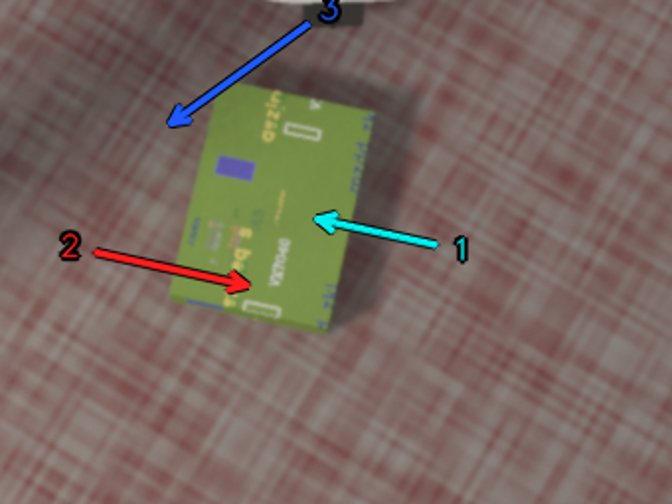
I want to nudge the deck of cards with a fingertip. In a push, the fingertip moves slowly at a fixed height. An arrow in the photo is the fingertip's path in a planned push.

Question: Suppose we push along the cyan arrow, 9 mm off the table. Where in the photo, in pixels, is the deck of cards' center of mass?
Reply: (273, 206)

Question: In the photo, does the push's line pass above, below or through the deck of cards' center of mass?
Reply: Through it

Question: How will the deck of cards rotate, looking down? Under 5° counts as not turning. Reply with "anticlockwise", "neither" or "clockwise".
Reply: neither
